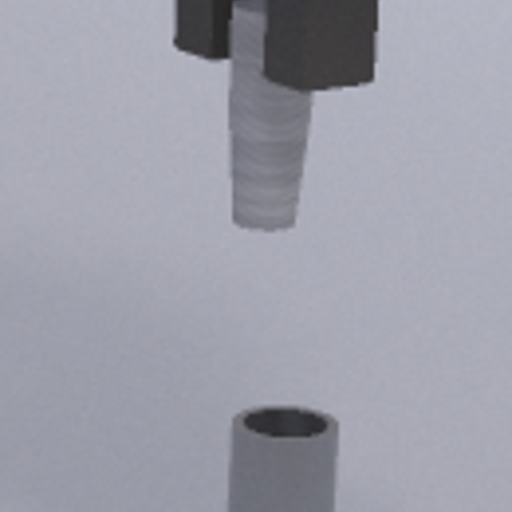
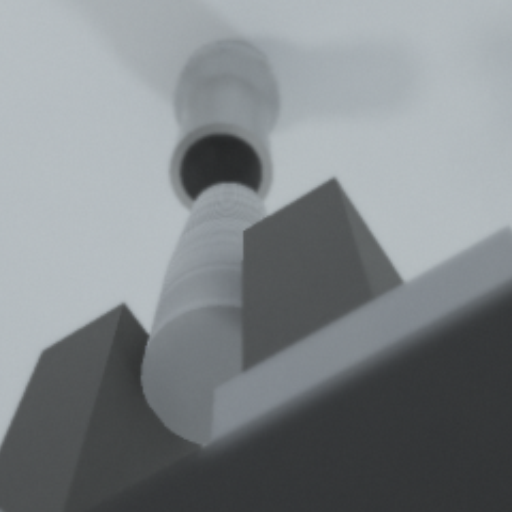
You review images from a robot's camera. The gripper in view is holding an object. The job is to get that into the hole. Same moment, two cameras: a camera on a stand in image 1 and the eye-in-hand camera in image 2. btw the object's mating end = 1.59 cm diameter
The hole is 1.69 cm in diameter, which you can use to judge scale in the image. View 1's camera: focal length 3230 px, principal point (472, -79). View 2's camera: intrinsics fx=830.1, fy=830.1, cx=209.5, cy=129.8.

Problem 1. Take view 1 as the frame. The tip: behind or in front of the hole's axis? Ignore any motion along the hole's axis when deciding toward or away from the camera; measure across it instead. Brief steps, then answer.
View 1: tip at (264, 222), hole at (285, 423)
View 2: tip at (229, 220), hole at (221, 173)
Let g be the gap along the axis, d the offset away from view 1's camera, and s the offset to the right in view 1
s ≈ -6.3 mm
In view 1 it looks 38.0 mm out along the axis: 0.95 g + 0.33 d = 38.0
In view 2 it looks 1.8 mm across the axis (right is positive): 1.0 d - 0.01 s = 1.8
Solving: g = 39.4 mm, d = 1.7 mm
Answer: Behind
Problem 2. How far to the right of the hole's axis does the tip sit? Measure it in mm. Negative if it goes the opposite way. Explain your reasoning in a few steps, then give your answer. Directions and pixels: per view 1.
Tip at (264, 222), hole at (285, 423)
Gap along the axis ≈ 39.6 mm
Pushed straight in, it lands at (253, 418)
Its miss has a component of 32.4 px to the left
Scale that way ≈ 5.13 px/mm
Offset = 32.4 / 5.13 = 6.3 mm
Answer: -6.3
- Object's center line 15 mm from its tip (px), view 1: (268, 147)
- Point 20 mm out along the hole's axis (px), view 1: (291, 324)
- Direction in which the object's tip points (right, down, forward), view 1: [-0.06, 0.98, 0.17]
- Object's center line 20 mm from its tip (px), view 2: (226, 278)
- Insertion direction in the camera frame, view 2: [0.04, -0.28, 0.96]
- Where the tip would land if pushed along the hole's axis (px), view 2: (232, 144)
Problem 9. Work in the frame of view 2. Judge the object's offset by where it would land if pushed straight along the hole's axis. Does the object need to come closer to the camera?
No.
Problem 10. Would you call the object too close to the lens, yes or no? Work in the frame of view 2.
Yes
